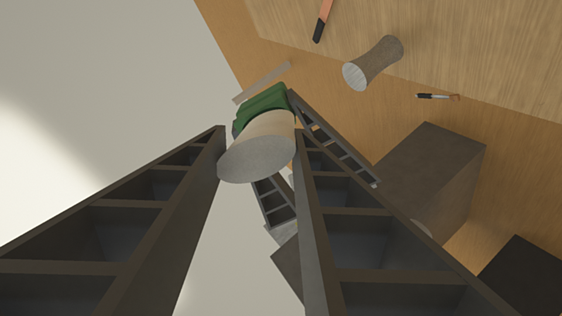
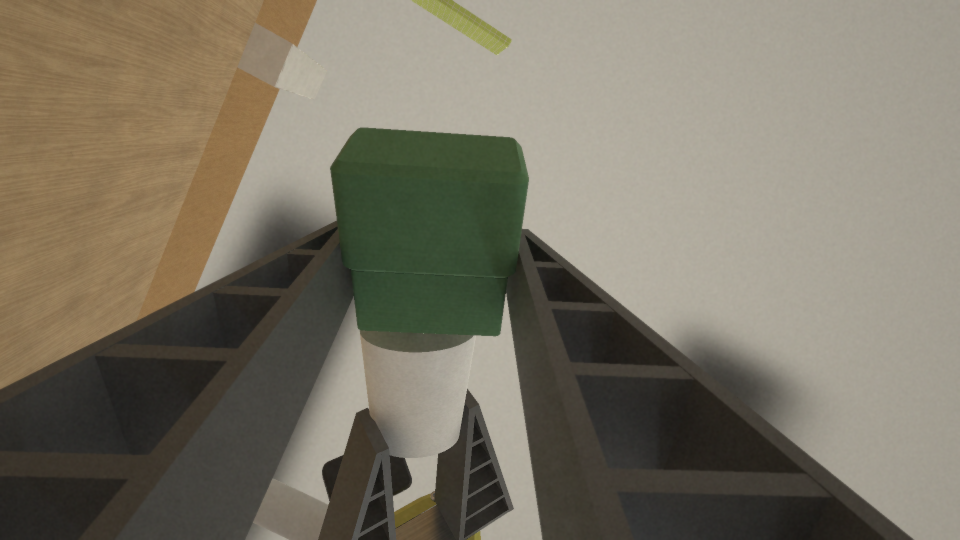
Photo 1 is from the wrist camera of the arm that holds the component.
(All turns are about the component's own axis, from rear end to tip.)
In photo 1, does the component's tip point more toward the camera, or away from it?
Away
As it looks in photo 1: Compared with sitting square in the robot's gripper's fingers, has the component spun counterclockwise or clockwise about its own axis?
Counterclockwise
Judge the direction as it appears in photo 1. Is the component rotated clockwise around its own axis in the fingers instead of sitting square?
No
